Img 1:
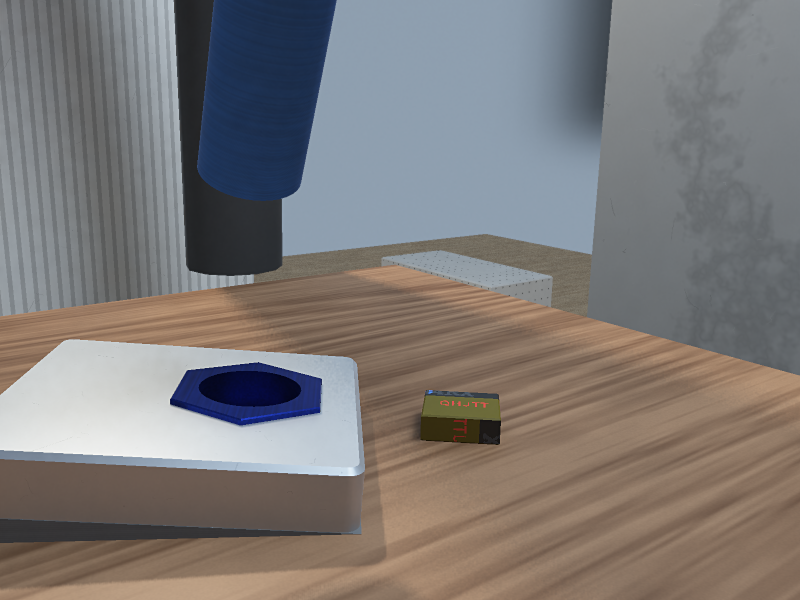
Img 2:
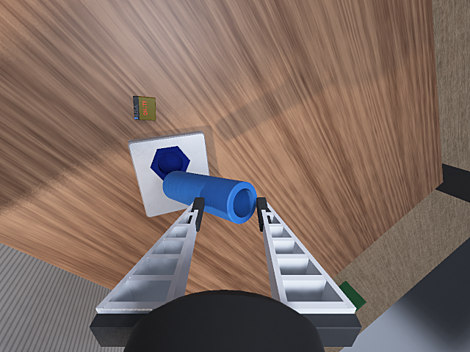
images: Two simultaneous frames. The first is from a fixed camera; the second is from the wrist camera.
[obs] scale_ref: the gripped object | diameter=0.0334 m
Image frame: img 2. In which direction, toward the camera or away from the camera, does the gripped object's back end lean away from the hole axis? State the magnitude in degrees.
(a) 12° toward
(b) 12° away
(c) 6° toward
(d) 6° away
c

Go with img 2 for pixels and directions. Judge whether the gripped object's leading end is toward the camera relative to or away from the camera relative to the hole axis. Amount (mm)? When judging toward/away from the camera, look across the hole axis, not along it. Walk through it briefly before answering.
Img 2: leading end at (176, 185), hole at (170, 164)
Img 1: leading end at (250, 172), hole at (250, 387)
Let g be the gap along the axis, d the offset away from img 2's camera, and s the offset to the right in img 2
s ≈ -0.4 mm
In img 2 it looks 24.7 mm out along the axis: 0.29 g + 0.96 d = 24.7
In img 1 it looks 69.2 mm out along the axis: 0.94 g - 0.35 s = 69.2
Solving: g = 73.5 mm, d = 3.5 mm
Answer: 3.5 mm away
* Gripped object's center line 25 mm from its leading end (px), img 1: (260, 101)
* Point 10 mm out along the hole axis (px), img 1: (252, 360)
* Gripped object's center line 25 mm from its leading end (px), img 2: (187, 188)
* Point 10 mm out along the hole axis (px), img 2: (171, 166)
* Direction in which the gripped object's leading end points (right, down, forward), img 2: [-0.68, -0.10, 0.72]
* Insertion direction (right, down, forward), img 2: [-0.35, -0.33, 0.88]
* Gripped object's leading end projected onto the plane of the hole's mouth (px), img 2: (171, 166)
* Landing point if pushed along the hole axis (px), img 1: (239, 386)

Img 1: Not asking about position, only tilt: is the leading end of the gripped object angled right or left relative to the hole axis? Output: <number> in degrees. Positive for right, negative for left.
-5
